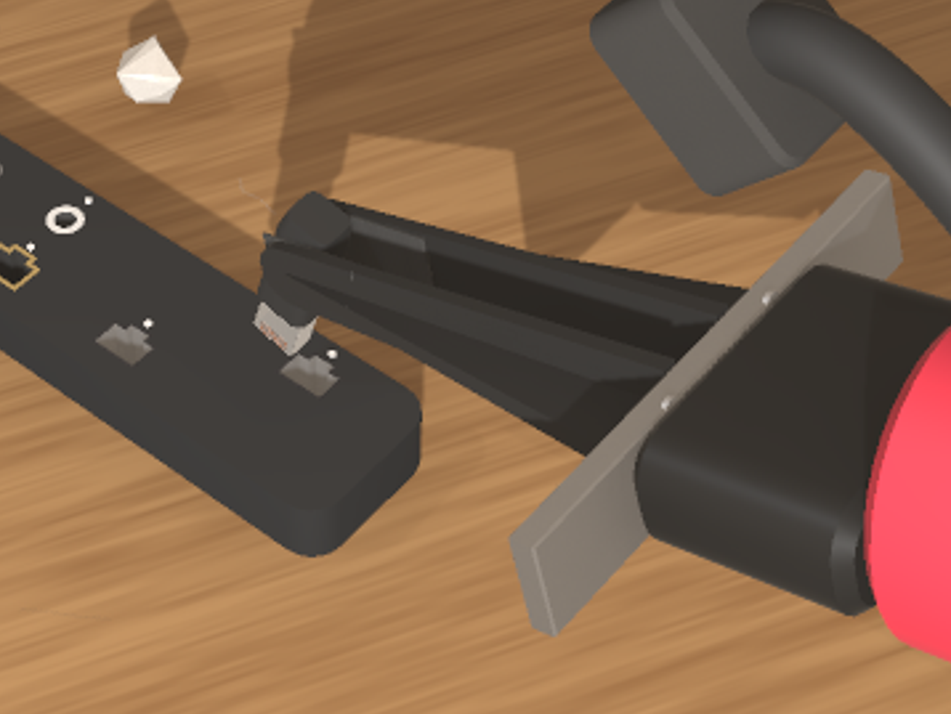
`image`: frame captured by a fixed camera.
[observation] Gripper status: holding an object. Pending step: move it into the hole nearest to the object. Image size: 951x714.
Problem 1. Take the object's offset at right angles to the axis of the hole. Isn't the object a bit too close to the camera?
No
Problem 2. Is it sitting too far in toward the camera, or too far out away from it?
Too far out away from it
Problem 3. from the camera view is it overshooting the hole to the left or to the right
to the left
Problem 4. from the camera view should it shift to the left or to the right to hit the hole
to the right
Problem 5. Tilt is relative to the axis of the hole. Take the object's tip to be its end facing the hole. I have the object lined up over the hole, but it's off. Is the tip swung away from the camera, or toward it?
Away from the camera.
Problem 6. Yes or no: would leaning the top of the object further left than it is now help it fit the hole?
yes
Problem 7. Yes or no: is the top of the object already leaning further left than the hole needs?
no
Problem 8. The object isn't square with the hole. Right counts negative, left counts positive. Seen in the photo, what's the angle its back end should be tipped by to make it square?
11°
